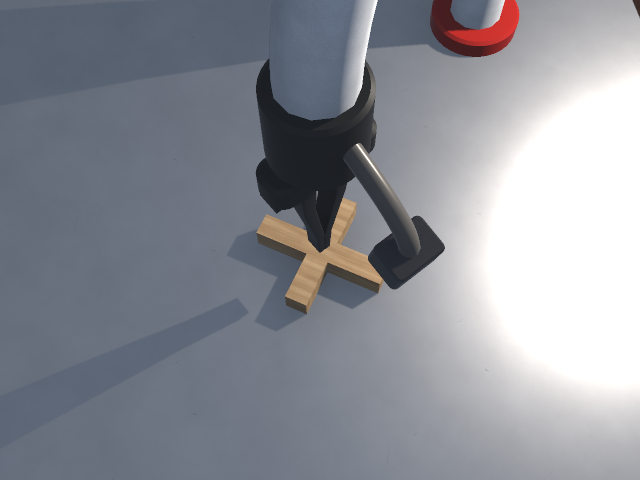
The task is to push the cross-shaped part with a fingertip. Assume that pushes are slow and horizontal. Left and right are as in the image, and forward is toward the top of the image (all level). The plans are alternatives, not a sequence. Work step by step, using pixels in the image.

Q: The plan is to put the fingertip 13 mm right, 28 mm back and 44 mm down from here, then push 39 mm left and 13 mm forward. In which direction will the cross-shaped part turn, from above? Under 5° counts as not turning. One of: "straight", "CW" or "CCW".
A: Center of mass: [321, 253]
Path: [334, 293] to [290, 278]
Looking along the push, its line passes 33 mm left of the center of mass.
Pushing on the left turns it clockwise.
Answer: CW

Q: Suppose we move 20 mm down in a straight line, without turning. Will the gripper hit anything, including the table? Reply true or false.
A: Path of the gripper's tip: [319, 242] to [319, 252]
Height above the table: 58 mm to 38 mm
Nothing is in the way.
Answer: false

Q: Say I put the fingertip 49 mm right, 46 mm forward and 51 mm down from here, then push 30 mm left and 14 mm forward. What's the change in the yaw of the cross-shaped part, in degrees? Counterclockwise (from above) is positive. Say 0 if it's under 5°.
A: Center of mass: [321, 253]
Path: [372, 220] to [339, 207]
Looking along the push, its line passes 51 mm right of the center of mass.
Pushing on the right turns it counterclockwise.
Answer: 20

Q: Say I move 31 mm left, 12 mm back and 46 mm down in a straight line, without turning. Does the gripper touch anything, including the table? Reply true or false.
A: Path of the gripper's tip: [319, 242] to [284, 277]
Height above the table: 58 mm to 11 mm
After 44 mm, a finger hits the cross-shaped part at [297, 275].
Answer: true

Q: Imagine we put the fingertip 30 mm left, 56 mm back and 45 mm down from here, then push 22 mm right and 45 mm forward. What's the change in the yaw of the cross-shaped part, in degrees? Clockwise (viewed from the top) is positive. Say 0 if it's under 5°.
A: Center of mass: [321, 253]
Path: [284, 324] to [310, 275]
The line of the push goes through the center of mass.
That leaves almost no lever to turn it.
Answer: 0
